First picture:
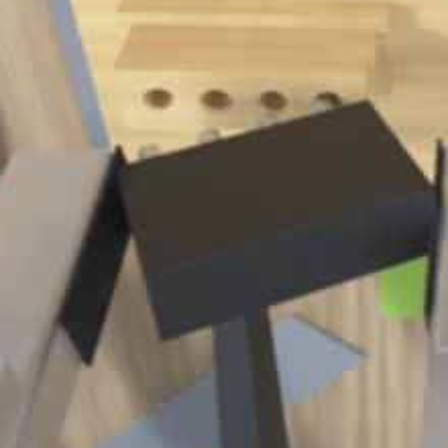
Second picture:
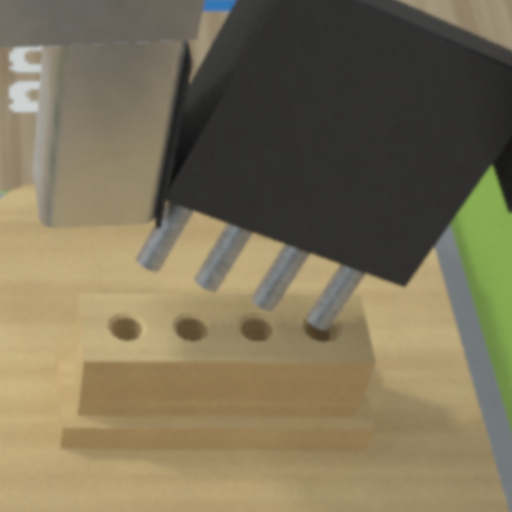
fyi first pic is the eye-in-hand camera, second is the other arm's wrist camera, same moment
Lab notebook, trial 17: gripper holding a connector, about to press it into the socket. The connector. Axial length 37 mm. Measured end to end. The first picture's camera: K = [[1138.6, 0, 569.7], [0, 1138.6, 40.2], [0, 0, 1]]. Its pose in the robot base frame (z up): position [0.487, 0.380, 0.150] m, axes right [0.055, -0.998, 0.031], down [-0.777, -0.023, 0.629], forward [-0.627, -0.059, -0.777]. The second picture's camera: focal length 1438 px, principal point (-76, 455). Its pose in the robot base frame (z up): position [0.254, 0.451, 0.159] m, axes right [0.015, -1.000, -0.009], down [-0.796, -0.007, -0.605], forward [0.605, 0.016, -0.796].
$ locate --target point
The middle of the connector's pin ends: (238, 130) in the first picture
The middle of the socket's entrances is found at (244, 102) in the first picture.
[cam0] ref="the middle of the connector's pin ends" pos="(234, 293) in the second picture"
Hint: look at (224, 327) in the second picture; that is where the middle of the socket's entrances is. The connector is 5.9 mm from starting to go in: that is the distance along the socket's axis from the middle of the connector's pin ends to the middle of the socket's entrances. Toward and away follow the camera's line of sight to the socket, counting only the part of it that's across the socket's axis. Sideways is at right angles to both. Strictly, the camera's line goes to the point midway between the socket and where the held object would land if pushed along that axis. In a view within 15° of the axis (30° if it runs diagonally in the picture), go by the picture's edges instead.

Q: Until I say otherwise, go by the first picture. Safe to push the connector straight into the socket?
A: No. Swing the connector's back end 17° to the left and 24° away from the viewer, pivoting on its leading end. Twist it 3° clockwise, as seen from its back end. Then guide it straight in.
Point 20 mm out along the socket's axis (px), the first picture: (215, 205)
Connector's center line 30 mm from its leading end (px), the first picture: (288, 234)
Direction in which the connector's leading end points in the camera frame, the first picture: [-0.44, -0.34, 0.83]
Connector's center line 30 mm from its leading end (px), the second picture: (373, 71)
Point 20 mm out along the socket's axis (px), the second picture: (252, 206)
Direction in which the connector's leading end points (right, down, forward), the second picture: [-0.39, 0.75, 0.53]
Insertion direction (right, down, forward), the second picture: [0.01, 0.61, 0.80]
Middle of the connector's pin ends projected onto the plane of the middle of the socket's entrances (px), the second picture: (226, 327)
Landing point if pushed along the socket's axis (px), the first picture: (246, 102)
